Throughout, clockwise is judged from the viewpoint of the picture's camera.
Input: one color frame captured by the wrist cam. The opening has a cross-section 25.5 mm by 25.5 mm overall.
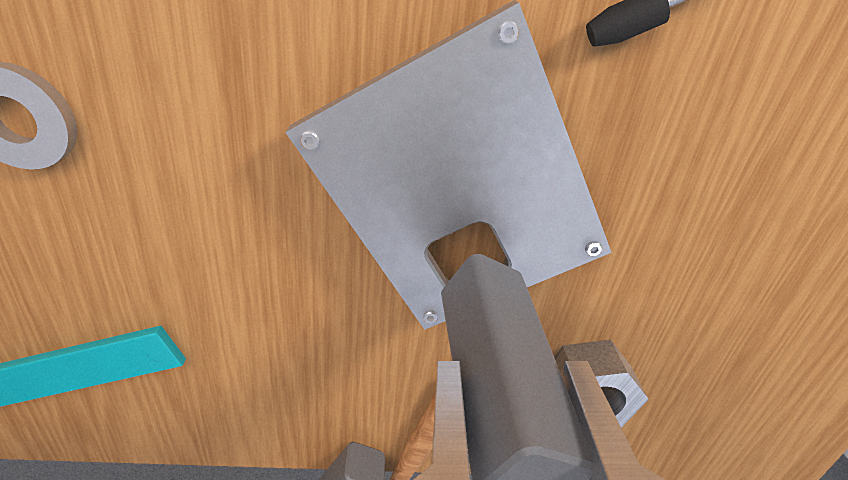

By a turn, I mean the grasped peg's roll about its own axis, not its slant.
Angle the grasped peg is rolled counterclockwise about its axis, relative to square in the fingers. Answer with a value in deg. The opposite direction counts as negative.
-31
